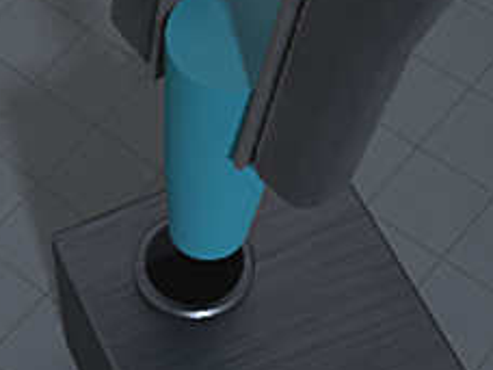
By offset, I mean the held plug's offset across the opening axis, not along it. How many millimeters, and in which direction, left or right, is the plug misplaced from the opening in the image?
1.1 mm, right
